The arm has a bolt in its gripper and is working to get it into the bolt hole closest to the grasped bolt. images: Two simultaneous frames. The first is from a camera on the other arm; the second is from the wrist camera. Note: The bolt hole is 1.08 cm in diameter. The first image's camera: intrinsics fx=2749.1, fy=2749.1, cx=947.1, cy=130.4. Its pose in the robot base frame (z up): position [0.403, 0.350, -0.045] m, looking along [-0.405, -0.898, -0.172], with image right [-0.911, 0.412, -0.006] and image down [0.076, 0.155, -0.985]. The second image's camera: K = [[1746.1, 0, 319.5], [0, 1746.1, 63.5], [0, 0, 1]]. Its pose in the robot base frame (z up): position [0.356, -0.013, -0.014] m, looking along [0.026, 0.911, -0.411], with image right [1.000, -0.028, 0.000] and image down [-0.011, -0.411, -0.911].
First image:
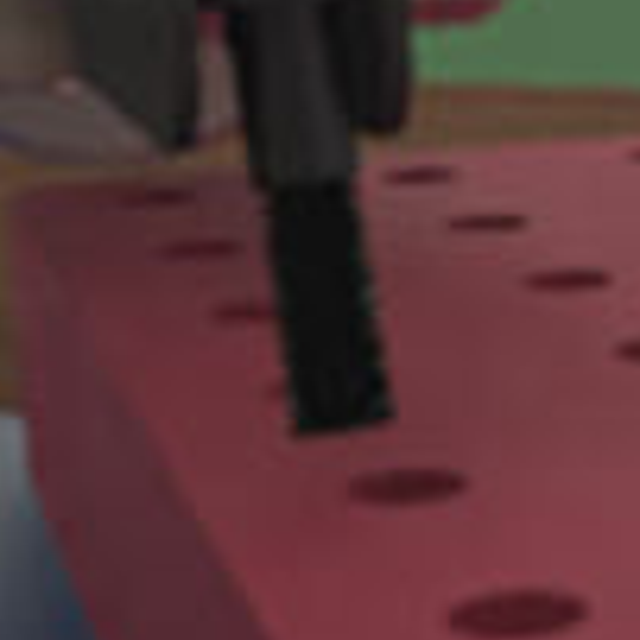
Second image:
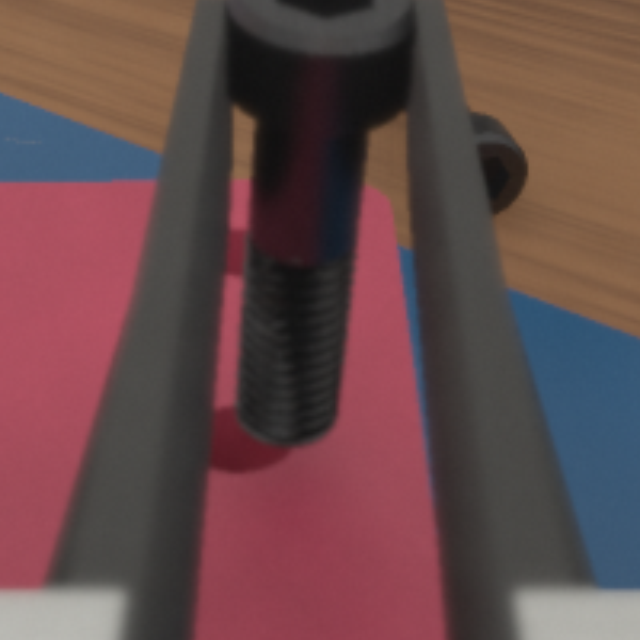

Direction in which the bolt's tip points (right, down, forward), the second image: [-0.08, 0.84, 0.54]
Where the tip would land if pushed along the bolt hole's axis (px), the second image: [286, 457]
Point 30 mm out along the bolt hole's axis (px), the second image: [233, 159]
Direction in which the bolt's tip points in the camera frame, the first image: [0.13, 0.99, 0.07]
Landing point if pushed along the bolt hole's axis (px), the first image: [346, 483]
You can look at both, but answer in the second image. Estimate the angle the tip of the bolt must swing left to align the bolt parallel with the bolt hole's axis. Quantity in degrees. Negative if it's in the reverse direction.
-4
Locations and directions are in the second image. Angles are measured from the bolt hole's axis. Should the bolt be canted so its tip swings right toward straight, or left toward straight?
Right
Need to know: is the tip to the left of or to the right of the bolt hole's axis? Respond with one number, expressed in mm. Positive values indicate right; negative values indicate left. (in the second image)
4.4
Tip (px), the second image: [286, 412]
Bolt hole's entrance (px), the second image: [239, 438]
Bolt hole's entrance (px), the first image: [406, 486]
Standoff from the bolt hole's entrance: 5.0 mm
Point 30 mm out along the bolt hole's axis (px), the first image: [392, 141]
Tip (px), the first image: [344, 427]
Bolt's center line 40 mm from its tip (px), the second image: [319, 49]
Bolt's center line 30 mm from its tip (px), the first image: [292, 80]
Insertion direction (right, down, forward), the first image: [0.01, 0.99, 0.17]
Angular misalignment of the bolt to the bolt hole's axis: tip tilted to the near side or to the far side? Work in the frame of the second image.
Far side
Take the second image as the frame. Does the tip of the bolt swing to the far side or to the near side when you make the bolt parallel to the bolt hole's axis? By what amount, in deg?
Near side, 8 degrees
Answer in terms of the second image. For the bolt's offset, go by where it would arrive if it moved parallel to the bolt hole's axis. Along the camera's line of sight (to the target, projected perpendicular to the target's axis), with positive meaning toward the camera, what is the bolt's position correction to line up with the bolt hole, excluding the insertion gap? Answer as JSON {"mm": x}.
{"mm": -3.1}
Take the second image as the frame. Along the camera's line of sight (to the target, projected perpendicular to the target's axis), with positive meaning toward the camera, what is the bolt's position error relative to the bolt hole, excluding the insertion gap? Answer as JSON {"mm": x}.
{"mm": 3.1}
